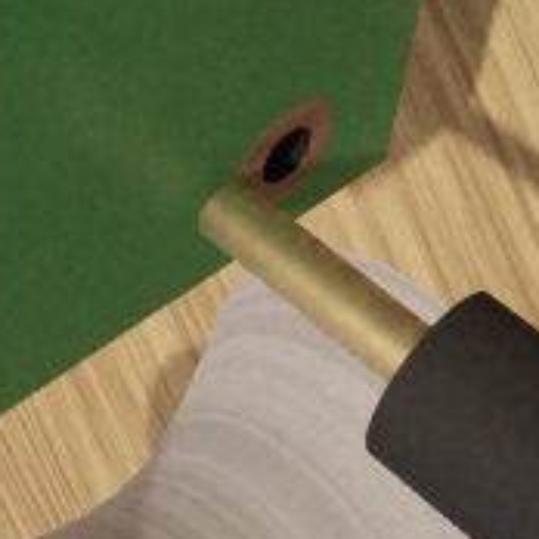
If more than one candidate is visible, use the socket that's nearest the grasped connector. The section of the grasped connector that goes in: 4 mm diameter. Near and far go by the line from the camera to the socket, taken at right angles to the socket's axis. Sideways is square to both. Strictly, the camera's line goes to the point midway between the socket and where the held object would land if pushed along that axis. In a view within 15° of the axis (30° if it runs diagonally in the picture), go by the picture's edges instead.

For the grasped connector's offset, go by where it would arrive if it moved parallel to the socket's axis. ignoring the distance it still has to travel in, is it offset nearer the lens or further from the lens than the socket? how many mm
nearer the lens, 3.5 mm
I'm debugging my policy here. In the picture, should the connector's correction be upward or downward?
Upward
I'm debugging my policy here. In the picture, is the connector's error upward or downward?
Downward
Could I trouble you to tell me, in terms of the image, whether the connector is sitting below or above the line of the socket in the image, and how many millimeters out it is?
Below, 5.0 mm
